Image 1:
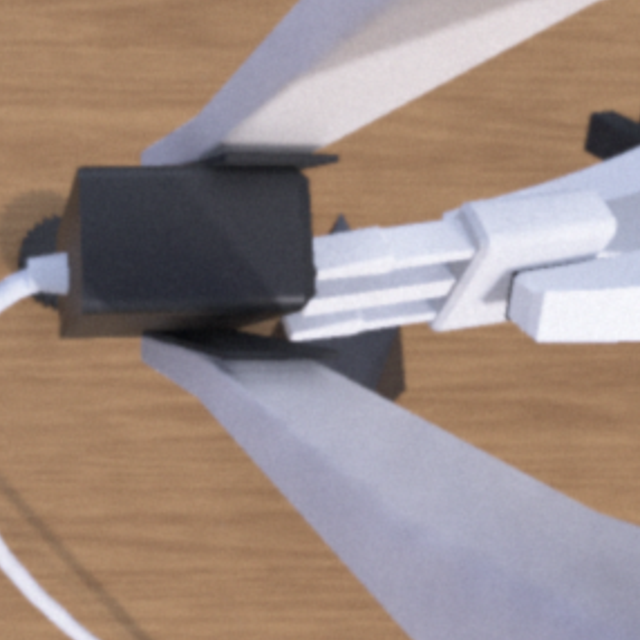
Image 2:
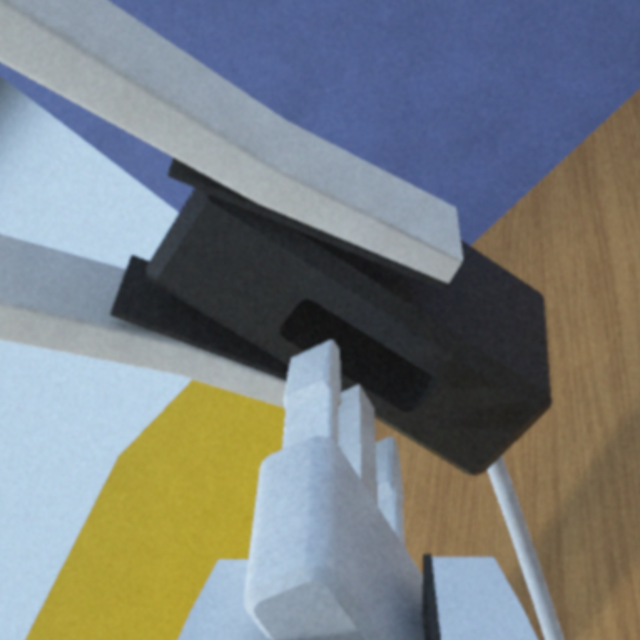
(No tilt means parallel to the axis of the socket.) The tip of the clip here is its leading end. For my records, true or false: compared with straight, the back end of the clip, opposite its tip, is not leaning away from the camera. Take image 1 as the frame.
False

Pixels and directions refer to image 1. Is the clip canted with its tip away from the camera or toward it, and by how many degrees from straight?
Tip toward the camera, 5°

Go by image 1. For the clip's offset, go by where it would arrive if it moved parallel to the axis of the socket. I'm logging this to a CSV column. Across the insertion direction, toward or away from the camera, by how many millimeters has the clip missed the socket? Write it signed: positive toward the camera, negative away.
-1

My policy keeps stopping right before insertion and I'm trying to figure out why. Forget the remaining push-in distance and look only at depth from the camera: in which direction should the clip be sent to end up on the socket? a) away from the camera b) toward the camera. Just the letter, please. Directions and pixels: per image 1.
b

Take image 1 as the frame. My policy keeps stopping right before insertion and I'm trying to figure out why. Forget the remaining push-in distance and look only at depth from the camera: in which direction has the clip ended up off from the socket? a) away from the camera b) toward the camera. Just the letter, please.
a

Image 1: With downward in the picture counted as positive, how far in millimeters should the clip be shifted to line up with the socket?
-4 mm

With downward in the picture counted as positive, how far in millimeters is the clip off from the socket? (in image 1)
+4 mm

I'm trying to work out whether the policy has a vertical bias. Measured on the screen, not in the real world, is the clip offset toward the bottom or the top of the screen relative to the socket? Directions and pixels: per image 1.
Bottom

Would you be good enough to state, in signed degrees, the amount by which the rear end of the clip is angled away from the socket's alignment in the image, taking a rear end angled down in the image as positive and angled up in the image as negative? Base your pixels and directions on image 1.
-7°

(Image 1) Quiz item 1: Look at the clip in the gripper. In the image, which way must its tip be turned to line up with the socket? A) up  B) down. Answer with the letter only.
A
